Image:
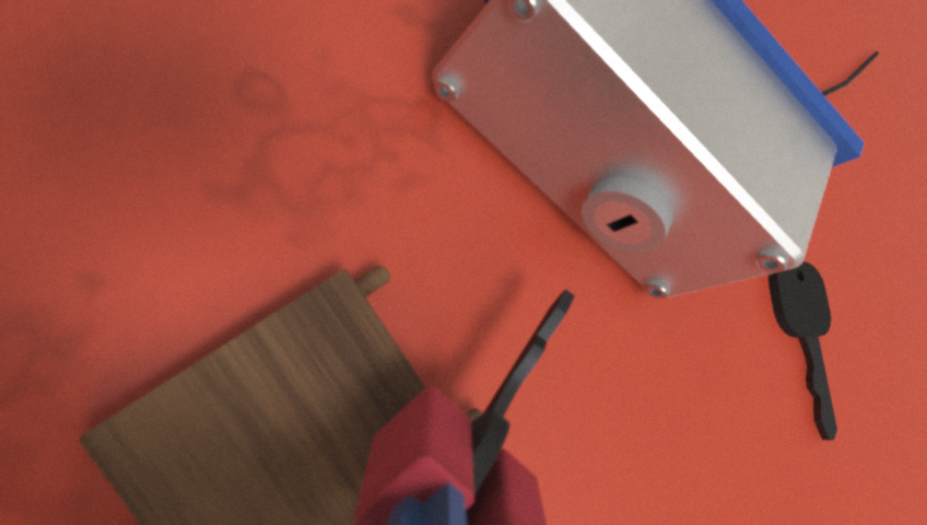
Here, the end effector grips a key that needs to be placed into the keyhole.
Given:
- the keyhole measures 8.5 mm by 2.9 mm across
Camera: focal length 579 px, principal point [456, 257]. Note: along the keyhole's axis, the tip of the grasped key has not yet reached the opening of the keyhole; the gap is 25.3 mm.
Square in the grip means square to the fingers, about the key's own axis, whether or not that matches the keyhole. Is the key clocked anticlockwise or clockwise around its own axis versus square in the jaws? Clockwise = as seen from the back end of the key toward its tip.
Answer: Anticlockwise
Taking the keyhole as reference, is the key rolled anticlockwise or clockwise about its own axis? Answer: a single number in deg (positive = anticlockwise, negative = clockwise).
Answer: 15
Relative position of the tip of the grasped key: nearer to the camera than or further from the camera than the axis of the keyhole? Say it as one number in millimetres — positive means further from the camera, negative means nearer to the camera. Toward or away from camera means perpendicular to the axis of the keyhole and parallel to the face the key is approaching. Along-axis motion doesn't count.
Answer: -2
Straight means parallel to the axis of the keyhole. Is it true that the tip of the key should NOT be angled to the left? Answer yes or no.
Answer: no
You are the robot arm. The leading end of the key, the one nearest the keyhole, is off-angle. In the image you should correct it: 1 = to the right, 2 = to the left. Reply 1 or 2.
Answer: 2
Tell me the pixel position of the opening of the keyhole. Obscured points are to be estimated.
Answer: [622, 223]
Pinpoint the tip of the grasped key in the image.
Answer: [568, 294]
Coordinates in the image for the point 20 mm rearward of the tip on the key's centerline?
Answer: [523, 366]
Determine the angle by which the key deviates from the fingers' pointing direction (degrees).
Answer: 50
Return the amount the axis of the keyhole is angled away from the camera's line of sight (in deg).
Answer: 51
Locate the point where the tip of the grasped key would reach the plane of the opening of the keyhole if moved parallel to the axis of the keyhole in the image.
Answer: [612, 212]
